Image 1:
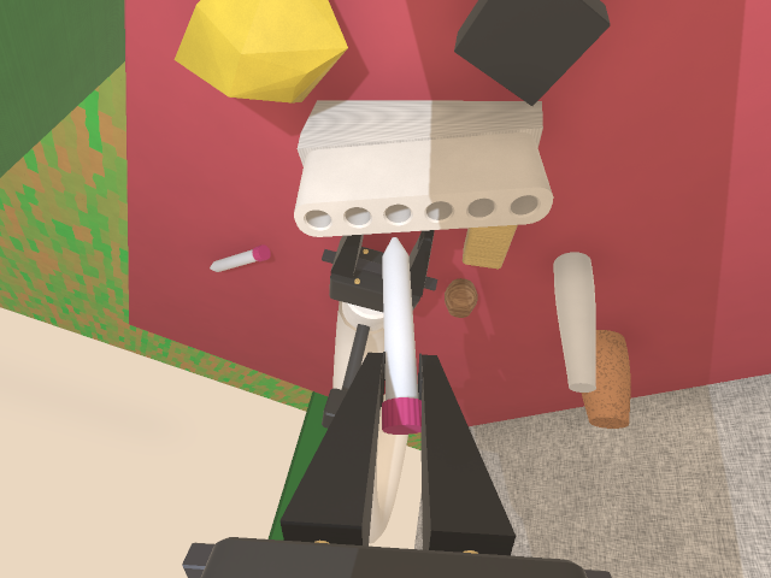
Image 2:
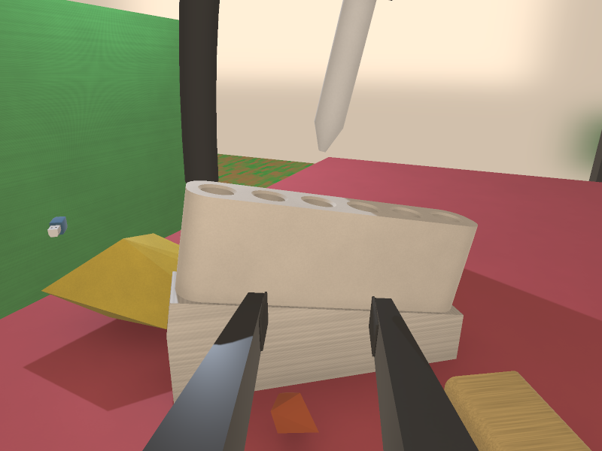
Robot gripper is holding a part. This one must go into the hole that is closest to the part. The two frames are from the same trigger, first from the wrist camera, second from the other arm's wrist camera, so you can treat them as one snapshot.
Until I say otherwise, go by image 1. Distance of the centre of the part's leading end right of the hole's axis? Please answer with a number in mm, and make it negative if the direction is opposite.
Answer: -2
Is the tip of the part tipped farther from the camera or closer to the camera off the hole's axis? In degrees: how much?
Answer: closer, 2°
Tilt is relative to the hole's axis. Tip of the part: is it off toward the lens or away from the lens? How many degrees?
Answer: Toward the lens, 2°
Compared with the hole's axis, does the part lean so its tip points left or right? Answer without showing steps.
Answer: left
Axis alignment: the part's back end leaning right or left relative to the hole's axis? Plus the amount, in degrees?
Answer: right, 2°
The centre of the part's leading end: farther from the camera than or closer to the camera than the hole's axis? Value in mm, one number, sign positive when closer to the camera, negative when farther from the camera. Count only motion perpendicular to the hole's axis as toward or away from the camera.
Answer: 5
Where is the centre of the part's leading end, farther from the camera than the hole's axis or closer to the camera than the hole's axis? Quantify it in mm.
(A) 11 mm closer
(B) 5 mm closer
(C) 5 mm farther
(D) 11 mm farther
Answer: B
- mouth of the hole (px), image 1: (398, 215)
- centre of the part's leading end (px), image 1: (394, 239)
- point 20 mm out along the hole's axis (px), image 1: (398, 241)
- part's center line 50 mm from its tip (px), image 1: (398, 323)
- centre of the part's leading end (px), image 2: (322, 151)
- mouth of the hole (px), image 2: (318, 201)
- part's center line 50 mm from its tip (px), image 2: (350, 36)
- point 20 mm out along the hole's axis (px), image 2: (327, 159)
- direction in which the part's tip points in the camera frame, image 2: [-0.23, 0.92, 0.31]
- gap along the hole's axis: 23 mm
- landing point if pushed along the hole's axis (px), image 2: (312, 197)
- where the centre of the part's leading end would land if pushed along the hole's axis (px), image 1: (394, 208)
